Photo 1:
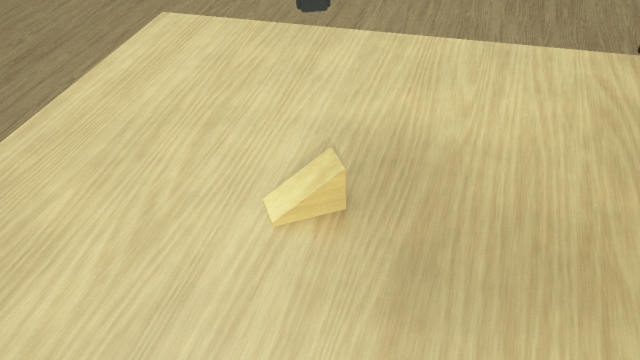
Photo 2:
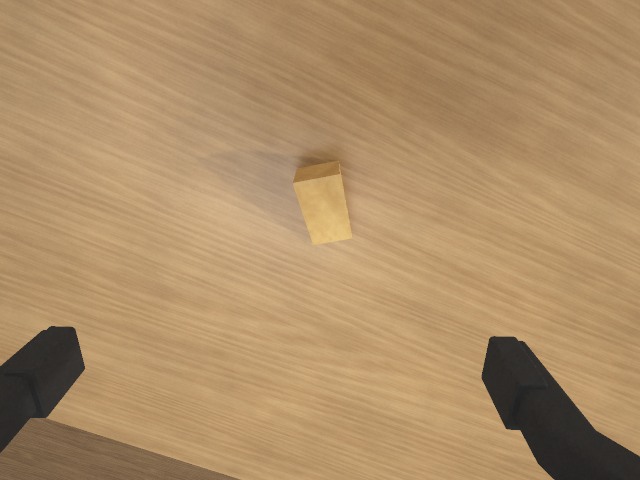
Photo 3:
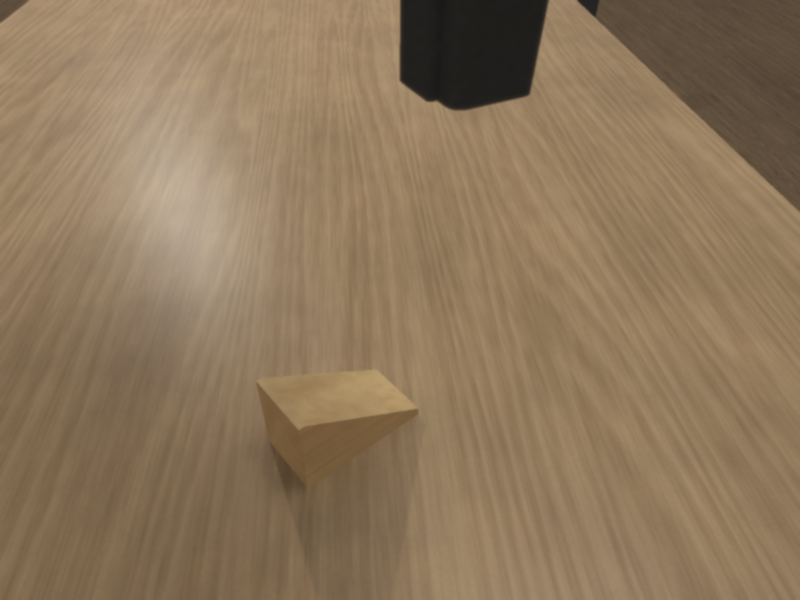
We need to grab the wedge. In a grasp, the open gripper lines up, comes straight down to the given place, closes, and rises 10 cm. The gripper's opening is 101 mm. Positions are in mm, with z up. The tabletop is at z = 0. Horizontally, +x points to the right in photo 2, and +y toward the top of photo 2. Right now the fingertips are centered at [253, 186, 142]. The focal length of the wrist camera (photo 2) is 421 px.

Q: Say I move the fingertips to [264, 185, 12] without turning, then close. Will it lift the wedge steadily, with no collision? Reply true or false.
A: true

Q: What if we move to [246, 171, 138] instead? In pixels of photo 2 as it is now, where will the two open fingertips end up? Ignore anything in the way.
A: [78, 383] and [448, 392]
